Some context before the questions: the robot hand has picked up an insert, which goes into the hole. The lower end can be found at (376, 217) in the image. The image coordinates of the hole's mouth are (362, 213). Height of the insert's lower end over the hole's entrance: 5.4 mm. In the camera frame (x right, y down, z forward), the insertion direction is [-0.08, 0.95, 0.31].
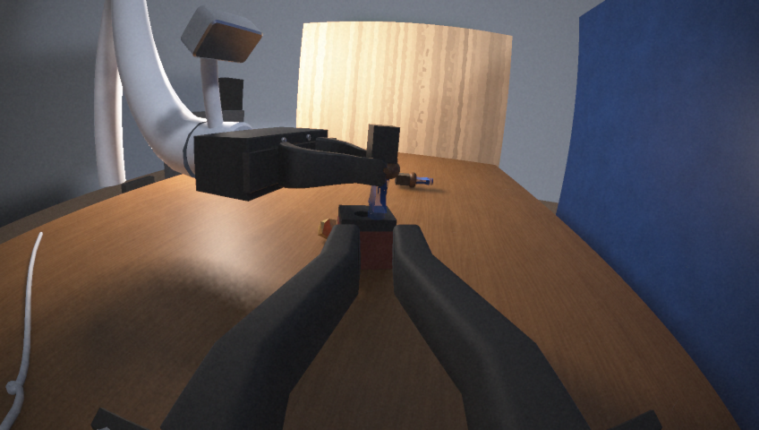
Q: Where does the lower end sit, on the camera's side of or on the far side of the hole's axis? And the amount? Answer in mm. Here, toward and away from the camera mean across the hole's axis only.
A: Can't tell exactly from this view: somewhere between 25 mm to the camera's side and 15 mm to the camera's side. I'd look again from closer, or from another side.

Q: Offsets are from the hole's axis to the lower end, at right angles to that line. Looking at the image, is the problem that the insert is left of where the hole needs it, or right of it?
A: It's right of it.

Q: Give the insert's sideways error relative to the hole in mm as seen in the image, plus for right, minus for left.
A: +10 mm

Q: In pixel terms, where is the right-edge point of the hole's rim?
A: (371, 214)

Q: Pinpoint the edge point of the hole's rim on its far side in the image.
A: (363, 211)

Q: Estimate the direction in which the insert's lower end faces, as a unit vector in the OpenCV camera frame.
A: [-0.08, 0.95, 0.31]

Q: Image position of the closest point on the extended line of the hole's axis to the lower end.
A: (363, 207)

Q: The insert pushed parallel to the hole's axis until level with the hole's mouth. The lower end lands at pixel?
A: (375, 224)
